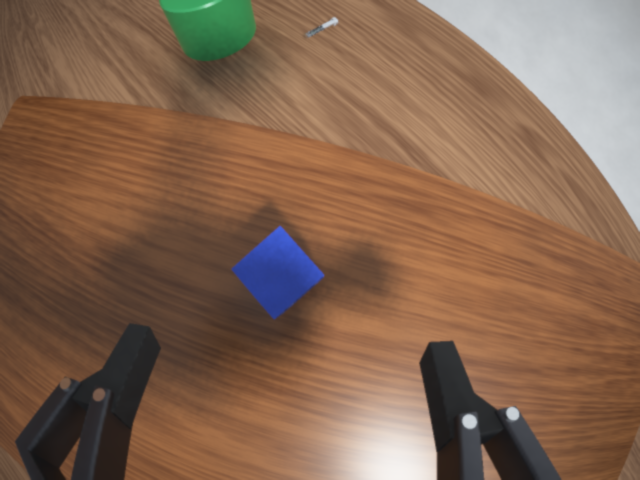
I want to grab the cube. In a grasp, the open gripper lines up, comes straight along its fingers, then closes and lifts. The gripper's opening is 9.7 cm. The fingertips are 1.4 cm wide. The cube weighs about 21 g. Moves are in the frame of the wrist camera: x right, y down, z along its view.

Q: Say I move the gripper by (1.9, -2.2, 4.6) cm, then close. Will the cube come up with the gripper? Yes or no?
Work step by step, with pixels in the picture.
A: Open fingertips: (234, 268) and (432, 275)
Their height above the table: 1.3 cm
Way in: clear.
The fingers overlap it by 2.6 cm from their tips.
Width at the pads: 4.0 cm
Once gripped, the pads press on it head-on.
Weight: about 21 g
Center of mass: (280, 274)
The pads can hold that.
Answer: Yes
